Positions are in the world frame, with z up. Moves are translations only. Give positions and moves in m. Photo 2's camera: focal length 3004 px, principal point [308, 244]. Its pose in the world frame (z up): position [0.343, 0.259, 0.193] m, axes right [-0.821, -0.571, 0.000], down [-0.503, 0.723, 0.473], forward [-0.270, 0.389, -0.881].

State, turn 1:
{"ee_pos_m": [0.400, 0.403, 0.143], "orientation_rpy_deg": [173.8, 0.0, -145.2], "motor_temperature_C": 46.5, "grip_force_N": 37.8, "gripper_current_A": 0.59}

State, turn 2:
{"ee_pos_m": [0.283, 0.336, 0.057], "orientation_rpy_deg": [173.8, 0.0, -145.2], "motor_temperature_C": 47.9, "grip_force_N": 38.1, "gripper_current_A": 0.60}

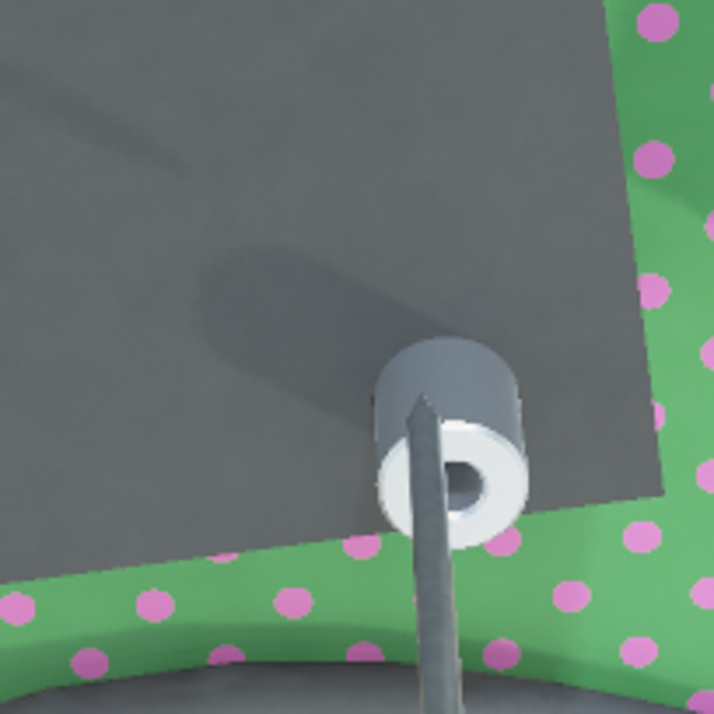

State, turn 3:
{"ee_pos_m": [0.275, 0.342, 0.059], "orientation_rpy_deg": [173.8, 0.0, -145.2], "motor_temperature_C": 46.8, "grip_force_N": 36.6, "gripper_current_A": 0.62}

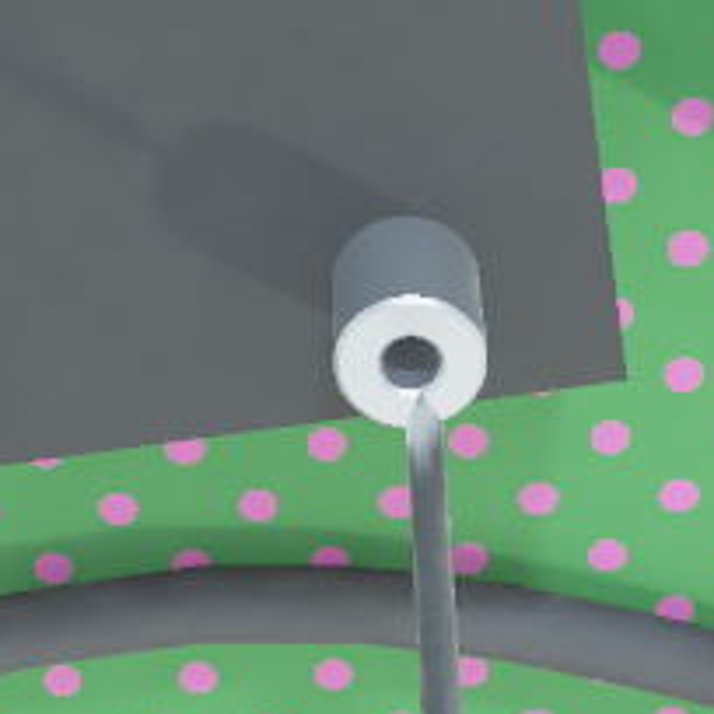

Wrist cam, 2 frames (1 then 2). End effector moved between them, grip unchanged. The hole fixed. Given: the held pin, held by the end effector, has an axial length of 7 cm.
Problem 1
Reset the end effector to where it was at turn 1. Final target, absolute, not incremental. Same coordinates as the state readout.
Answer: [0.400, 0.403, 0.143]
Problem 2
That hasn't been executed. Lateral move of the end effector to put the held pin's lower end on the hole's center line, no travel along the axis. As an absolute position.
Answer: [0.275, 0.342, 0.059]
